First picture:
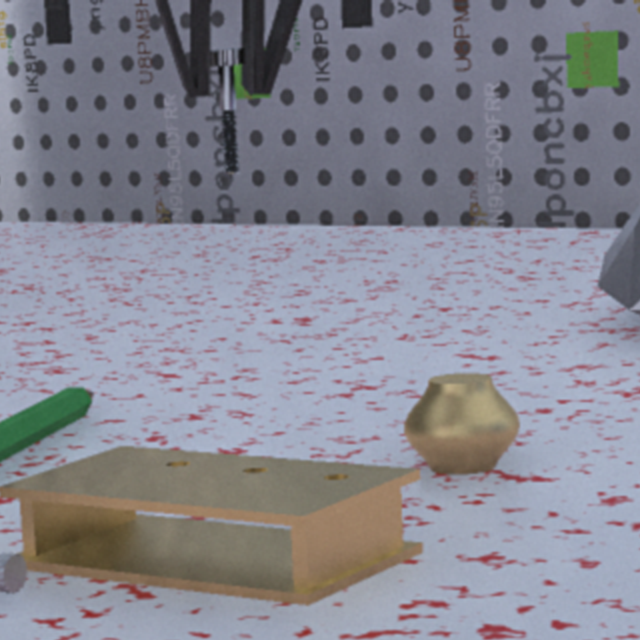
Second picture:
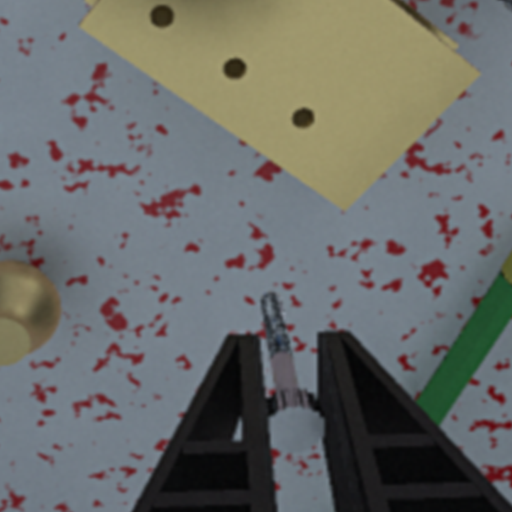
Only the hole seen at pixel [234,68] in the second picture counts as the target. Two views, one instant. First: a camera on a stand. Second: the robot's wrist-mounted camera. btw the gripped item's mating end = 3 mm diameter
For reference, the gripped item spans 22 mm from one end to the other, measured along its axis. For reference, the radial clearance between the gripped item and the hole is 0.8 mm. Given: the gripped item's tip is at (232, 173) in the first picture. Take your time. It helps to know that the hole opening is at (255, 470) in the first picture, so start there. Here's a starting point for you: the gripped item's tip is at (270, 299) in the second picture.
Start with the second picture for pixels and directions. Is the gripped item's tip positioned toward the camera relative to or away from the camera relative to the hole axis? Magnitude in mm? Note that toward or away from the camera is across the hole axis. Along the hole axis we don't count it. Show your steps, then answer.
The second picture: tip at (270, 299), hole at (234, 68)
The first picture: tip at (232, 173), hole at (255, 470)
Let g be the gap along the axis, d the offset away from the second picture's camera, and s the offset to the right in the second picture
s ≈ -1.3 mm
In the second picture it looks 31.9 mm out along the axis: 0.43 g + 0.91 d + 0.01 s = 31.9
In the first picture it looks 54.9 mm out along the axis: 0.98 g + 0.2 d - 0.06 s = 54.9
Solving: g = 54.0 mm, d = 9.6 mm
Answer: Away, 9.6 mm
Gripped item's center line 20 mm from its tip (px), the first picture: (225, 62)
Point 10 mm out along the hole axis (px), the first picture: (252, 417)
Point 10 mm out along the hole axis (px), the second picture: (239, 92)
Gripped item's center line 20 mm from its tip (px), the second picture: (291, 413)
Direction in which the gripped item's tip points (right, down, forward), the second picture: [-0.06, -0.39, 0.92]
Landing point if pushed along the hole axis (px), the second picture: (236, 115)
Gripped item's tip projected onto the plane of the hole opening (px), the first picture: (247, 459)
